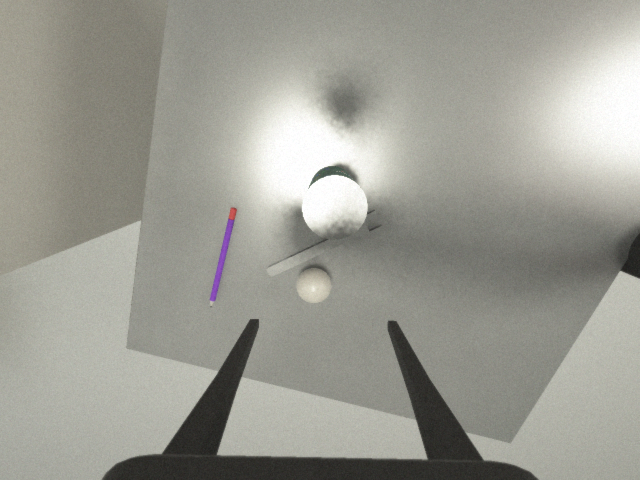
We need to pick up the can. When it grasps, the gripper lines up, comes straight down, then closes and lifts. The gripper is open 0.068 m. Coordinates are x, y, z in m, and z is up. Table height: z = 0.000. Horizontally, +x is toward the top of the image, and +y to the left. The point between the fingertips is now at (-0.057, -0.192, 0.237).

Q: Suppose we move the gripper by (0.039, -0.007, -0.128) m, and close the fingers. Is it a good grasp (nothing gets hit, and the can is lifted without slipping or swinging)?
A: Yes

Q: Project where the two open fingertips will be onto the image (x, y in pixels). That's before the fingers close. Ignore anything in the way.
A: (293, 205) and (369, 206)

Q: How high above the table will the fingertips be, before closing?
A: 0.109 m

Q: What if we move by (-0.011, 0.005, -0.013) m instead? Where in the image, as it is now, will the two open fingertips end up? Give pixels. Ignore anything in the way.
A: (255, 327) and (372, 328)

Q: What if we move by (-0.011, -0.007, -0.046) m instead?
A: (283, 299) and (382, 300)
